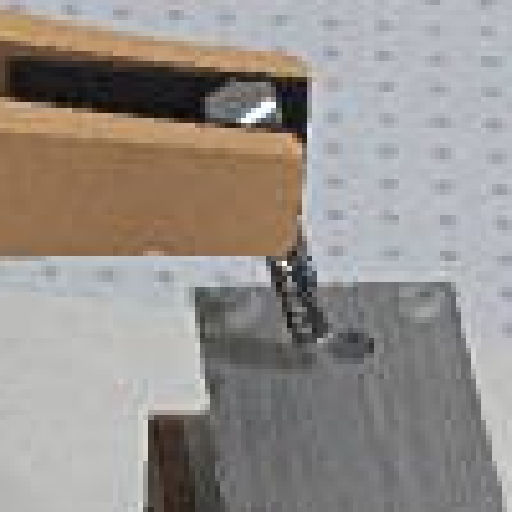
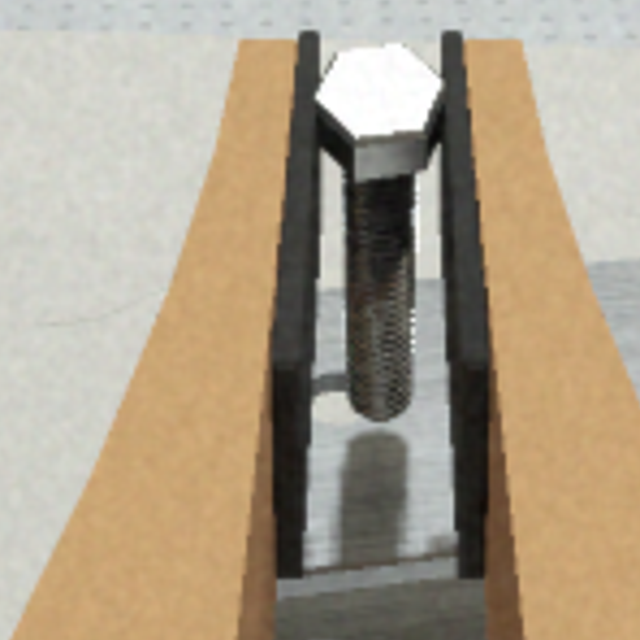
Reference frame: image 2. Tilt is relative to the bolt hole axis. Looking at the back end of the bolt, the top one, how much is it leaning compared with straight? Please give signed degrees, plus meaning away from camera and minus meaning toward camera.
-18.3°
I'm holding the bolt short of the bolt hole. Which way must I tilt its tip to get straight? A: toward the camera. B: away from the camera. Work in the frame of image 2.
A
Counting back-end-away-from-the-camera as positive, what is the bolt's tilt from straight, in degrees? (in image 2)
-18.3 degrees
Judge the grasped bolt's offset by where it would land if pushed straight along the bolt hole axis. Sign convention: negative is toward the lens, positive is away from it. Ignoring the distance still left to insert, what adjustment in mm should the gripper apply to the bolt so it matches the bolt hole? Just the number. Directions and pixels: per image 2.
5.0
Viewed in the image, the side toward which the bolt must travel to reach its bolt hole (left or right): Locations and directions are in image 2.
Left
